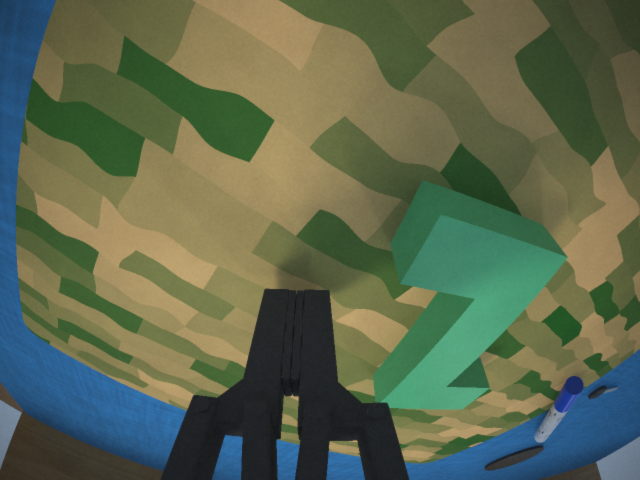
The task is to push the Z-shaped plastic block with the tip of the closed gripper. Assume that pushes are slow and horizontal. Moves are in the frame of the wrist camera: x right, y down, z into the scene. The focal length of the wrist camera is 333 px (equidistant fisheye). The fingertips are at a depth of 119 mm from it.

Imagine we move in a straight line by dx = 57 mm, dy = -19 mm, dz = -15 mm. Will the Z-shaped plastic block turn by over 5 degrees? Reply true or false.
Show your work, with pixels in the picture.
The push goes from [297, 301] to [467, 250].
In the picture, it goes mostly right.
The center of mass is at [453, 332]. Projected to the push's height, it's at [451, 328].
The push's line passes above the center of mass.
Pushing right, above the center of mass, turns it clockwise.
Answer: true

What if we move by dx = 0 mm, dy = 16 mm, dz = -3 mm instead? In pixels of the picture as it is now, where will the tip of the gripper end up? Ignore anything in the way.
[297, 345]
